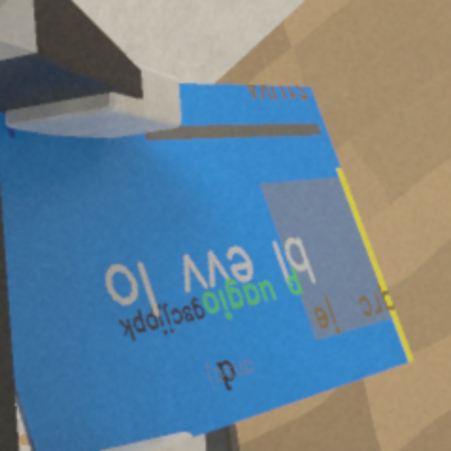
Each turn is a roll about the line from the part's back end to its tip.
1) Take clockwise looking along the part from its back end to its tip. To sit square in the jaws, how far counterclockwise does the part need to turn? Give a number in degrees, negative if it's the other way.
-16

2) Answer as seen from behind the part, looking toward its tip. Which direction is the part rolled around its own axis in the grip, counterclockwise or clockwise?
Counterclockwise

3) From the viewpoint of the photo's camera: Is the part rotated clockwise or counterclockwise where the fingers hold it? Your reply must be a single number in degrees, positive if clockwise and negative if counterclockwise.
-16

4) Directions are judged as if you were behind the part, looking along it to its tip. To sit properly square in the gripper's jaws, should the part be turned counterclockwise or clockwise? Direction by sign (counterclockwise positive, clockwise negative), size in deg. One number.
-16
